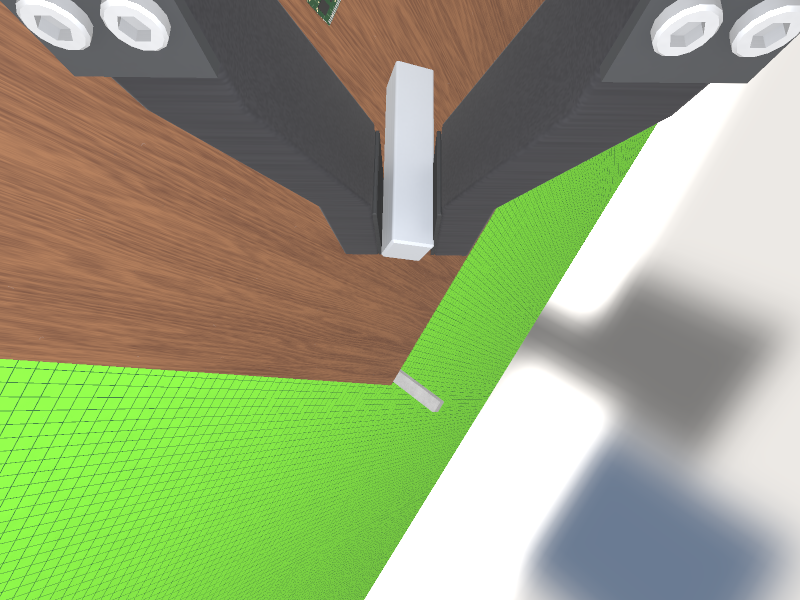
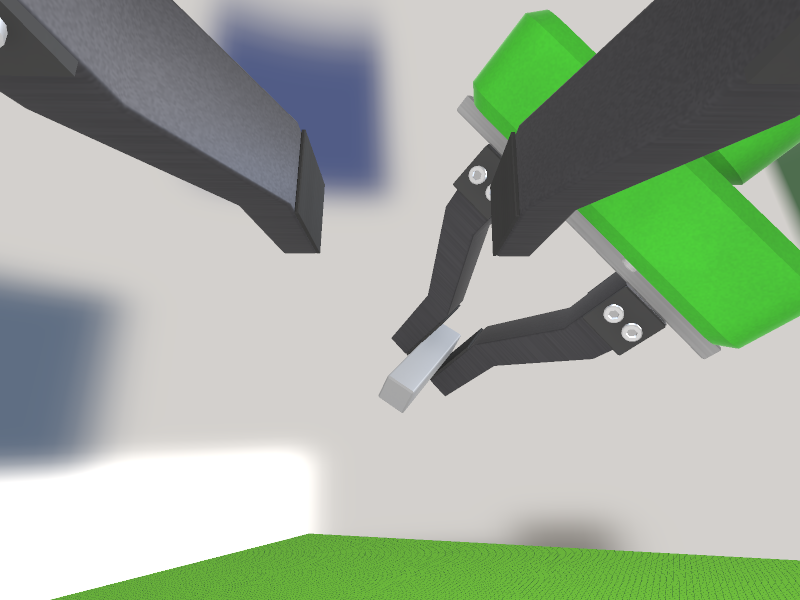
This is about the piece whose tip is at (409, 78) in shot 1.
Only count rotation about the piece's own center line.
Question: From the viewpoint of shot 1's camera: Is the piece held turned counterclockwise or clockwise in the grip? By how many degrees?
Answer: 17.5° clockwise
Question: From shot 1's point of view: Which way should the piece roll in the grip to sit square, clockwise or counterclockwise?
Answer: counterclockwise
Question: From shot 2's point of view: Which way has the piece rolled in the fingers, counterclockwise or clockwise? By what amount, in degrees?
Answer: 17.5° counterclockwise
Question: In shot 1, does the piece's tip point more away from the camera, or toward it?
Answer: away
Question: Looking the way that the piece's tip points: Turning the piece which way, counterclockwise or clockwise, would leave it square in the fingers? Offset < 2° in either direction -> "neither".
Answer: counterclockwise
